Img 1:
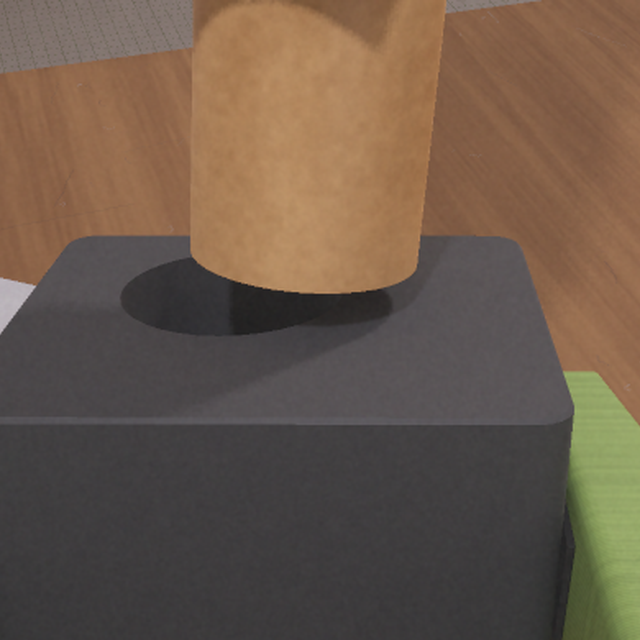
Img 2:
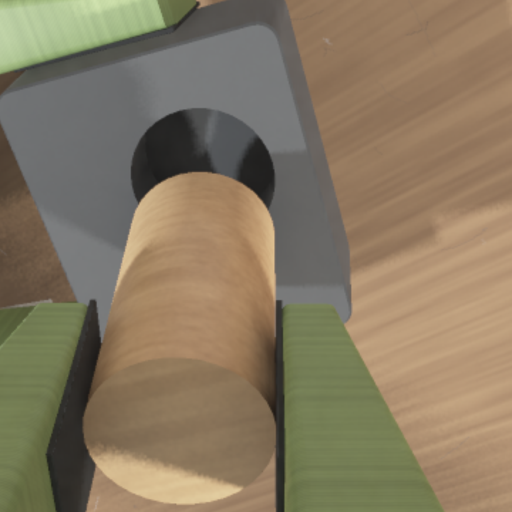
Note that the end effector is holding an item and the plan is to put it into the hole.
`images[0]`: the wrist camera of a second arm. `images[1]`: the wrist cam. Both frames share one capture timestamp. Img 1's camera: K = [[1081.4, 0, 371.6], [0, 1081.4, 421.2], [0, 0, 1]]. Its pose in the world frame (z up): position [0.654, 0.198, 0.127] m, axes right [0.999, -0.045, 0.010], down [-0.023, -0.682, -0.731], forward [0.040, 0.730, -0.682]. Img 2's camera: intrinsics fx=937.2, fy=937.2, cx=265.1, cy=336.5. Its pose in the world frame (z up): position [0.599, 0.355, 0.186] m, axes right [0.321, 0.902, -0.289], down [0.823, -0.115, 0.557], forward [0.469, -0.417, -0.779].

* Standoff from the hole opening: 4.6 mm
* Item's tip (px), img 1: [304, 253]
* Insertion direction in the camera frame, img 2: [0.06, -0.51, 0.86]

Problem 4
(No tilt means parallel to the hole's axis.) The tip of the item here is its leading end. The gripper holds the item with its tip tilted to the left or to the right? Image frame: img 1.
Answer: The tip is tilted to the left.

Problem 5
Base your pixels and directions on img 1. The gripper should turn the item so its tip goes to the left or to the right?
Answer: So the tip goes to the right.
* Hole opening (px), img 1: [232, 290]
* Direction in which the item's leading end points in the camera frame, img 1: [-0.09, 0.89, 0.45]
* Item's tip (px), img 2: [203, 237]
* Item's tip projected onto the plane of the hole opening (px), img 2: [206, 225]

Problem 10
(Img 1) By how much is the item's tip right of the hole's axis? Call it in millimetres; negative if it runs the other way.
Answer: +7.3

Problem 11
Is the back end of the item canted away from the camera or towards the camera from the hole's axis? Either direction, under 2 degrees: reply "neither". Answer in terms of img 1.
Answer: neither

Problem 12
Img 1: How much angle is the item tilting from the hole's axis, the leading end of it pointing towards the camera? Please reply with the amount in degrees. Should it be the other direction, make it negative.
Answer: +1.4
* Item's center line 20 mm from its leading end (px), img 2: [194, 309]
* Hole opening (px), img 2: [202, 179]
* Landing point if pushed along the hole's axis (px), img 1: [306, 297]

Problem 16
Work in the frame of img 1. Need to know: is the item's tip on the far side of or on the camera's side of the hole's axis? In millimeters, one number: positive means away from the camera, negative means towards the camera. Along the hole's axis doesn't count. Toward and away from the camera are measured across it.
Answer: -2.6

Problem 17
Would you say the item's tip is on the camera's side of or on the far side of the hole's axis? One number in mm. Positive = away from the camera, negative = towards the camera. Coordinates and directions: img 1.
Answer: -2.6

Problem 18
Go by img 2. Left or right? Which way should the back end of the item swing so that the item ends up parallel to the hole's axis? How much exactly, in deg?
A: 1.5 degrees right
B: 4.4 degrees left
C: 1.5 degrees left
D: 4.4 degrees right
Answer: B
